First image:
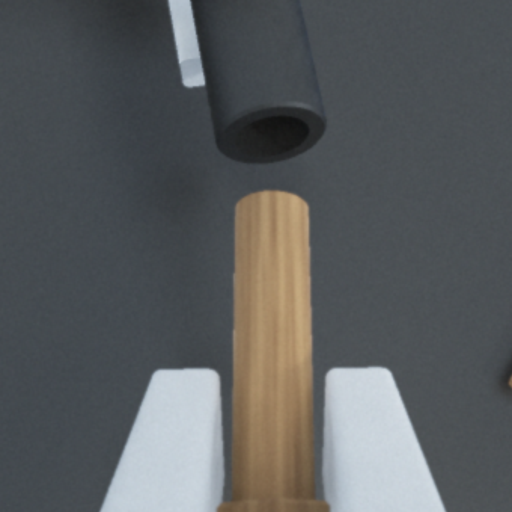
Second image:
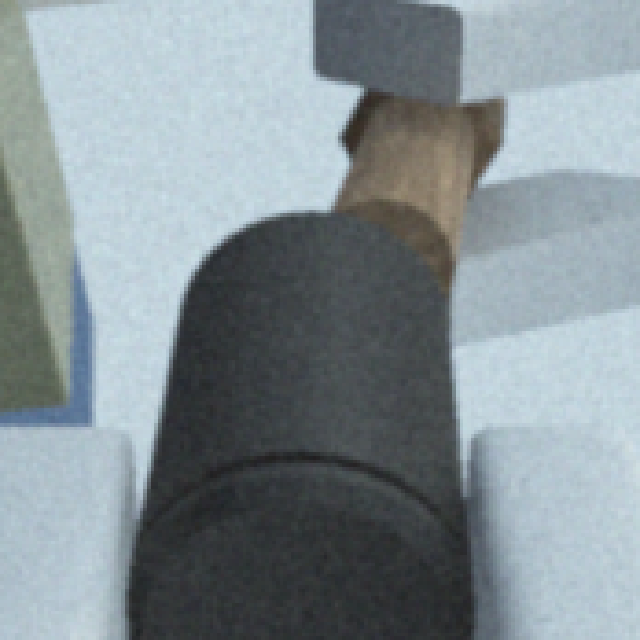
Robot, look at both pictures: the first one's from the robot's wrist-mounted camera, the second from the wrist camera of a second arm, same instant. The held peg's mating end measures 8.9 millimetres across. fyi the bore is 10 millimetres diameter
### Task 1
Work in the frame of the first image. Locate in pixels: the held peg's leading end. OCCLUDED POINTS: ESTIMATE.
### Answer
[271, 210]
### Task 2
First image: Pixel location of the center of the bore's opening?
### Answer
[272, 137]
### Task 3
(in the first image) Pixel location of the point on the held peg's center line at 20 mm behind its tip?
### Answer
[272, 366]
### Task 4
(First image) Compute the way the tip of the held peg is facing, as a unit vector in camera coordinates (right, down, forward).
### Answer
[-0.02, -0.94, 0.33]
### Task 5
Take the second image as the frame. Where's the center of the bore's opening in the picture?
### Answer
[313, 330]
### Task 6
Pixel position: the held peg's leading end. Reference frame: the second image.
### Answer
[383, 269]
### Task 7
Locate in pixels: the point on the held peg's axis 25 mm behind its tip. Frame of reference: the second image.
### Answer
[410, 173]
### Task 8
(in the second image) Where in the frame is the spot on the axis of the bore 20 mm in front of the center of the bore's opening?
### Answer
[320, 182]
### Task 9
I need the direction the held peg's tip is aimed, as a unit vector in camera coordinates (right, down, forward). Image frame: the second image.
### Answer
[-0.12, 0.33, -0.94]
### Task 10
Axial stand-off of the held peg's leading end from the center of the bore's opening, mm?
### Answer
12.0 mm
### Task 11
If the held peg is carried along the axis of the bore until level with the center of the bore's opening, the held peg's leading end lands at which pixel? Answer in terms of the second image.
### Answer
[385, 367]
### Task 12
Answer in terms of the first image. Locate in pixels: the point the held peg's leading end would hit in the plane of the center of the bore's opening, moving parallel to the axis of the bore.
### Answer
[254, 123]
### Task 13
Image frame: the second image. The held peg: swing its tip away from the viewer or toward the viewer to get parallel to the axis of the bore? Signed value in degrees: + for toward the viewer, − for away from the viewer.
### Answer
-10
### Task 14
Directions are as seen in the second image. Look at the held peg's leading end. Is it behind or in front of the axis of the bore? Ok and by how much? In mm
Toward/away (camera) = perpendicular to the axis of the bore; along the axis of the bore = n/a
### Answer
2.3 mm behind
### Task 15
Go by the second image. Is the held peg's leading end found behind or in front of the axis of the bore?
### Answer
Behind
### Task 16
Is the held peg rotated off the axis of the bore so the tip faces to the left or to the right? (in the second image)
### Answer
Left
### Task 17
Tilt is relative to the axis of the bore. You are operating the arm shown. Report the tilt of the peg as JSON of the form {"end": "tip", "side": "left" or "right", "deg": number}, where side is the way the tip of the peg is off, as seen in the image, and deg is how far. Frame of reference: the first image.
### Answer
{"end": "tip", "side": "right", "deg": 9}
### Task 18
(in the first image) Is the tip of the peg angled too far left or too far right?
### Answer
Too far right
